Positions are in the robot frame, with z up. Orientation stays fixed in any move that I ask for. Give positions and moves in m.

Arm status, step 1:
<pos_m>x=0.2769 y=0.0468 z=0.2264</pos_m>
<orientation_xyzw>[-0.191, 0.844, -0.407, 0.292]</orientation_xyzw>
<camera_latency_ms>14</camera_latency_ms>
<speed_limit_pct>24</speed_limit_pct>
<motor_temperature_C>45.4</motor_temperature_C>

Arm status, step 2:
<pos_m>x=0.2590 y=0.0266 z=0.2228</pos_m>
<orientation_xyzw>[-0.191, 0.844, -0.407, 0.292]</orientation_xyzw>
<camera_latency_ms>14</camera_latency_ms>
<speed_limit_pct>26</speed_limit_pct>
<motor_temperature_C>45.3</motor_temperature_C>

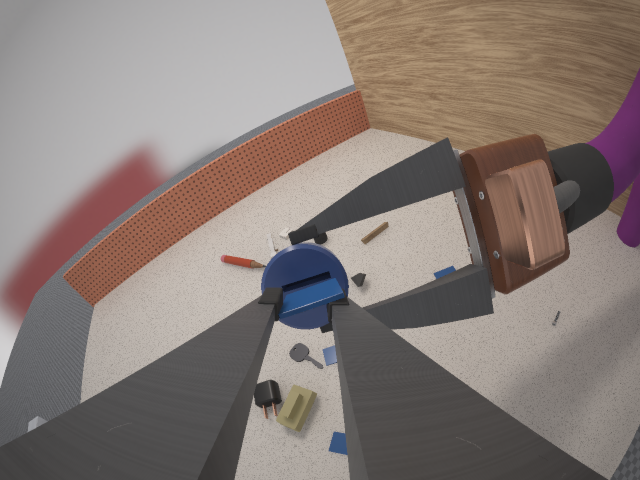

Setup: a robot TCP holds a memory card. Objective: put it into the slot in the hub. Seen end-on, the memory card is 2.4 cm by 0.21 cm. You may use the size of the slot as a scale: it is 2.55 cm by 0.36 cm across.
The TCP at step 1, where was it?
x=0.2769 y=0.0468 z=0.2264
